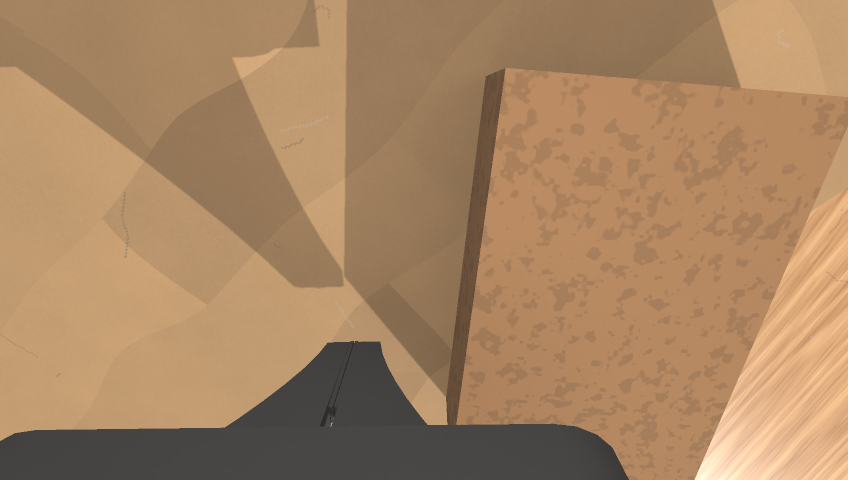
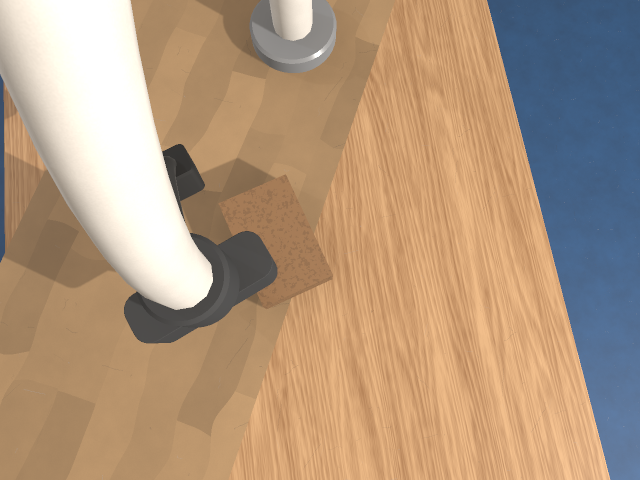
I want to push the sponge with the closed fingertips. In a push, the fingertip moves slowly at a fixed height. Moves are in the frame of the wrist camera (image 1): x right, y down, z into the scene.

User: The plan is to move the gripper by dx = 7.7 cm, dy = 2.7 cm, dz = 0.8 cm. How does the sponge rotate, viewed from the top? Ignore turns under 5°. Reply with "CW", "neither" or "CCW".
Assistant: CCW

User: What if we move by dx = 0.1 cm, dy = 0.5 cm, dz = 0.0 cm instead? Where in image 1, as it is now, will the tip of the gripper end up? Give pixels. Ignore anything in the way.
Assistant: [359, 363]
